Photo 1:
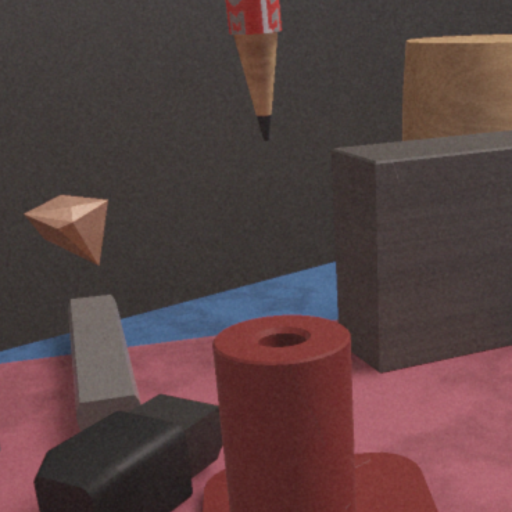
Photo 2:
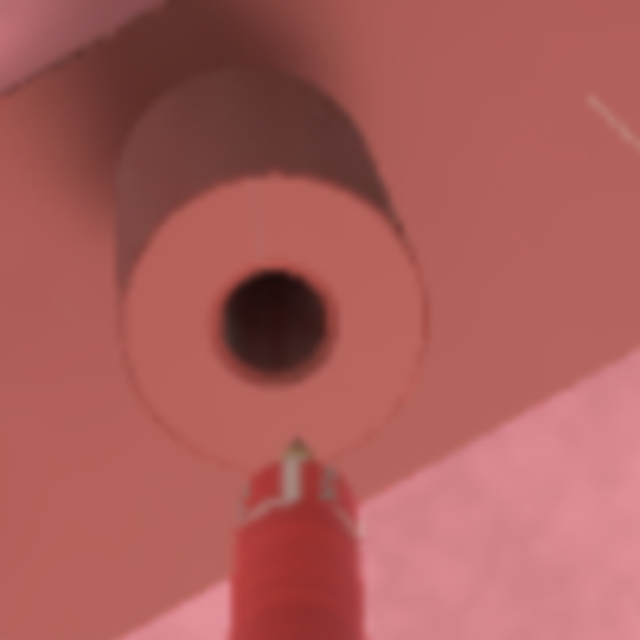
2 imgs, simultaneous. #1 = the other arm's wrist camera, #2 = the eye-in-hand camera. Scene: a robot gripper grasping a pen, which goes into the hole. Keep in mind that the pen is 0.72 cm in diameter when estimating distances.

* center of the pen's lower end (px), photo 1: (266, 140)
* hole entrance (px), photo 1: (281, 336)
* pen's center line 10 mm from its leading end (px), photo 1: (259, 68)
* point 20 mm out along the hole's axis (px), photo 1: (273, 213)
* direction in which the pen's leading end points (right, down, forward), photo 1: [0.05, 0.88, 0.46]
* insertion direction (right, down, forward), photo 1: [0.03, 0.91, 0.41]
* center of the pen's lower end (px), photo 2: (297, 445)
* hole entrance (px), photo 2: (274, 324)
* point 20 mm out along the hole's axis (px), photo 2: (291, 399)
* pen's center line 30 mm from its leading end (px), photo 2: (297, 603)
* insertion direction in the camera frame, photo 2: [-0.07, -0.19, 0.98]
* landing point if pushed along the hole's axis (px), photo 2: (271, 322)
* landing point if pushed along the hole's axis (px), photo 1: (280, 337)
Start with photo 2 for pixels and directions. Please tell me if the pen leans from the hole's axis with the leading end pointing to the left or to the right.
right
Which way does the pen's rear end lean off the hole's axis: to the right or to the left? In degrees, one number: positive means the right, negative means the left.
-4
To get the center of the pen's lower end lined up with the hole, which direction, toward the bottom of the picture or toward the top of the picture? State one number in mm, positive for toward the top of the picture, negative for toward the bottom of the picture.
0
